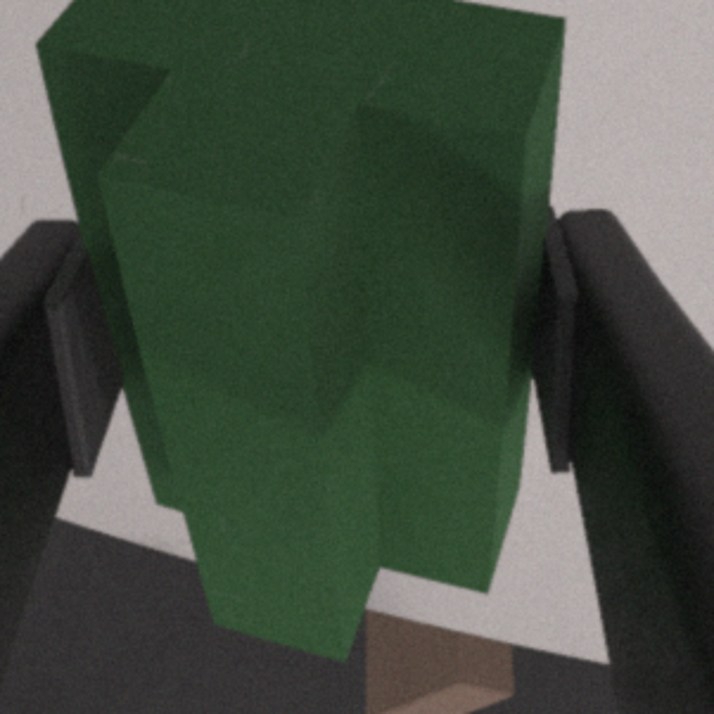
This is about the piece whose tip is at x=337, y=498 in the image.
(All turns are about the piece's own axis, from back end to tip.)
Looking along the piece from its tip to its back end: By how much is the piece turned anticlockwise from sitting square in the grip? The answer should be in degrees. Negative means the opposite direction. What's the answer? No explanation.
+17.7
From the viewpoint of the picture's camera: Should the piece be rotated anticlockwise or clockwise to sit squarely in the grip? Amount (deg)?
17.7° anticlockwise
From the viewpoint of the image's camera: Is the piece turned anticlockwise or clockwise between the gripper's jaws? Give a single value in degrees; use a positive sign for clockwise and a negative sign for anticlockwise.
+17.7
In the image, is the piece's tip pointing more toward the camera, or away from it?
Away
